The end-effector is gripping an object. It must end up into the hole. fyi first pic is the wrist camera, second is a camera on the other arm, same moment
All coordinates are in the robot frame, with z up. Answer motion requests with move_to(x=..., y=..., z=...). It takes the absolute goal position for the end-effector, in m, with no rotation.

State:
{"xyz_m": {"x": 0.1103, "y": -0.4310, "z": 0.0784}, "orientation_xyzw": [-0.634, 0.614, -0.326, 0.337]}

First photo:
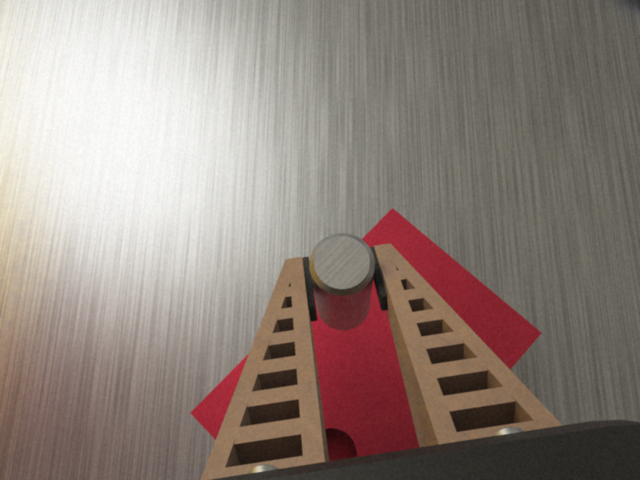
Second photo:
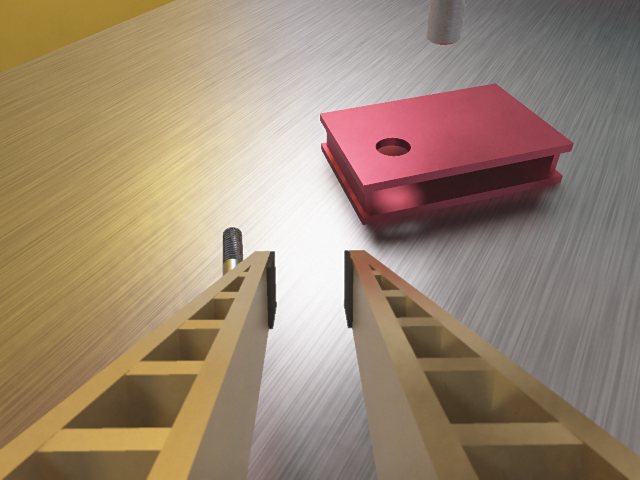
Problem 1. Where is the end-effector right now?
{"x": 0.1103, "y": -0.4310, "z": 0.0784}
